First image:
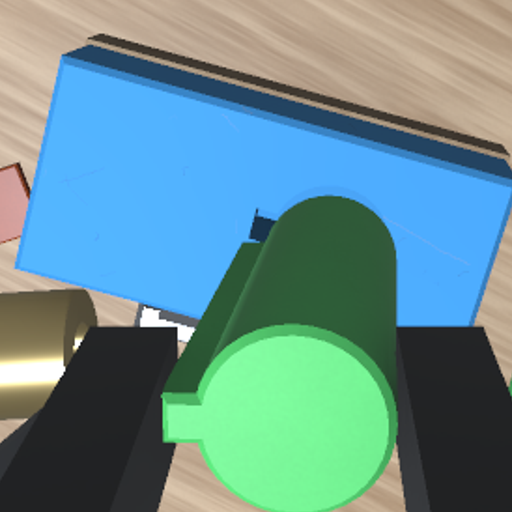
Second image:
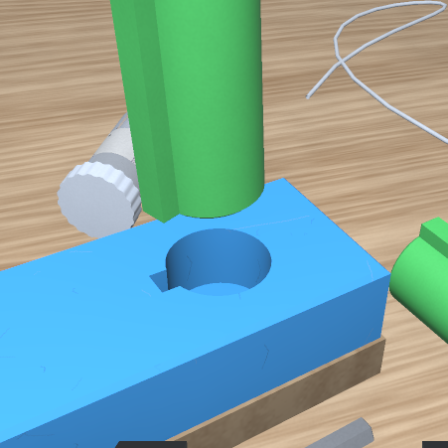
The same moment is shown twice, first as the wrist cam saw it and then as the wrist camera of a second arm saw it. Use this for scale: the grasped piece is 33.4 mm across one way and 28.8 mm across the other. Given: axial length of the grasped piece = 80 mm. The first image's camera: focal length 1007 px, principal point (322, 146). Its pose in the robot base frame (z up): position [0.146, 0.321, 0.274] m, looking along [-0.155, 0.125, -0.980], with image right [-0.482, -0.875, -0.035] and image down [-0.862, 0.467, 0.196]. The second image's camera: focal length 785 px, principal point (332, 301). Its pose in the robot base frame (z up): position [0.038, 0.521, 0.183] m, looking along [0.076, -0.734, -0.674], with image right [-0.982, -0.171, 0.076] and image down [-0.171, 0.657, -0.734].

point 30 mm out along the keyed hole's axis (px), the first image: (325, 286)
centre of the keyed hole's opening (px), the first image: (329, 244)
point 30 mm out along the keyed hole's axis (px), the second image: (216, 168)
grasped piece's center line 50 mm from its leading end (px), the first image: (311, 344)
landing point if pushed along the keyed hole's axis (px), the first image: (332, 230)
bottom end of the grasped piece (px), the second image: (209, 187)

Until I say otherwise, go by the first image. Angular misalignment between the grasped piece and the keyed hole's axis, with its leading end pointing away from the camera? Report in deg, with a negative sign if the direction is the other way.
0.8
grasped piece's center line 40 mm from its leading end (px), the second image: (197, 40)
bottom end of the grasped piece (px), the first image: (330, 258)
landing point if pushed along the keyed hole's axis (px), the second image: (211, 253)

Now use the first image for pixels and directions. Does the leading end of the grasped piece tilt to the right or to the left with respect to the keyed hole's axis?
right

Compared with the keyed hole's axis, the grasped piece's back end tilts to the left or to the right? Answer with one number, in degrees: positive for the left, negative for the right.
2.1

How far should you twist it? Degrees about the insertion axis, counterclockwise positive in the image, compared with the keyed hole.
-15.4

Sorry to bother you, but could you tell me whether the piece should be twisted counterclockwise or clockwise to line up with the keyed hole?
Clockwise
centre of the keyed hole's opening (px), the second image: (218, 260)

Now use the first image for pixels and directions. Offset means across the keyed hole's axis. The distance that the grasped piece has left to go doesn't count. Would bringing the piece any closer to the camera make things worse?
Yes

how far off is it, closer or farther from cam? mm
closer, 3.6 mm

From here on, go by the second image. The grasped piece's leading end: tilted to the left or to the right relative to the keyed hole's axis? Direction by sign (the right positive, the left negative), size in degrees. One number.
2.1

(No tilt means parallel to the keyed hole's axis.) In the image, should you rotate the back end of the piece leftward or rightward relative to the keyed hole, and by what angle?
Rightward, 2.1°
